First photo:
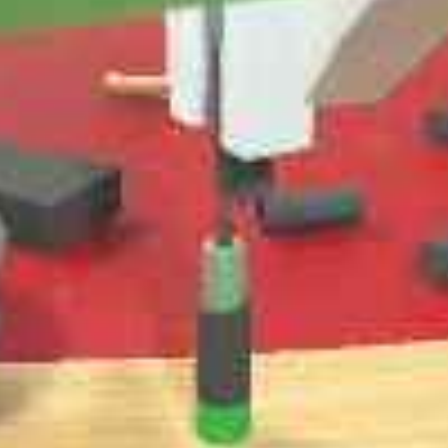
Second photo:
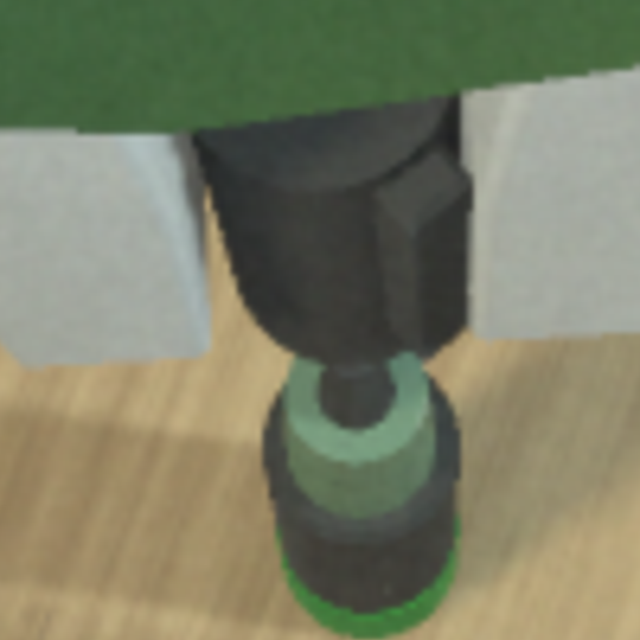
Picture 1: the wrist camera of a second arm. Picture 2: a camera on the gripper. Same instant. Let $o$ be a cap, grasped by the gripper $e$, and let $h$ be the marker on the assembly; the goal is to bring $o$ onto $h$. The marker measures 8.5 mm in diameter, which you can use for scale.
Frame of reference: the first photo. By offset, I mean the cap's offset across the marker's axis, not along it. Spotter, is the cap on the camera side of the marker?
No

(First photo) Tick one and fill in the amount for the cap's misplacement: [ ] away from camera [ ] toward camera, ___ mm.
Away from camera, 2.2 mm

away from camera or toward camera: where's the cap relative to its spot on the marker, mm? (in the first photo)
away from camera, 2.2 mm

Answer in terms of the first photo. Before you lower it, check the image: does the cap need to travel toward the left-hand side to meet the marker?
Yes

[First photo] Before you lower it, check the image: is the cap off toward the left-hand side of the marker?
No

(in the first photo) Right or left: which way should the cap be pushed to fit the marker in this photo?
It should be pushed to the left.
